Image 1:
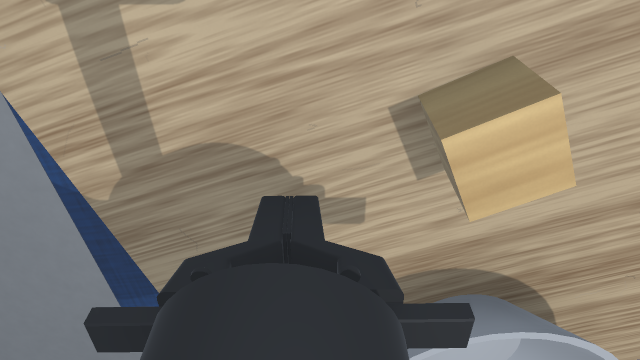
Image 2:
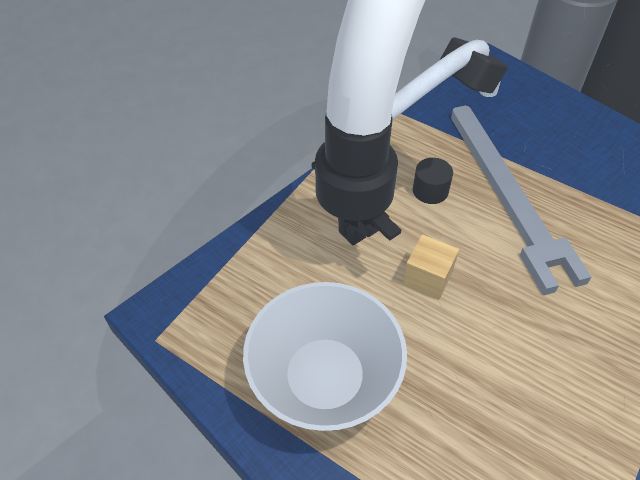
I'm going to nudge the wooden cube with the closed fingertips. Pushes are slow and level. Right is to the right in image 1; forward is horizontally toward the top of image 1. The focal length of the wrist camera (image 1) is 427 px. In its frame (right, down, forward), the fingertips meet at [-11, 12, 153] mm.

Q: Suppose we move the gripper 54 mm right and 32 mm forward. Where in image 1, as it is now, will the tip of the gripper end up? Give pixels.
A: [457, 131]

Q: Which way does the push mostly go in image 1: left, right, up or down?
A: right

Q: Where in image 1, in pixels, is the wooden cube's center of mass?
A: [491, 137]

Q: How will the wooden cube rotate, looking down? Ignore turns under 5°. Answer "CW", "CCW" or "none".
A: CW

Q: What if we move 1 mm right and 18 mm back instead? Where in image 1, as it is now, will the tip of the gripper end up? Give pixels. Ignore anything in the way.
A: [293, 251]

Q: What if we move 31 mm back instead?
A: [293, 274]

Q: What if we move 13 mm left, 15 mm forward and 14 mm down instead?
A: [254, 157]
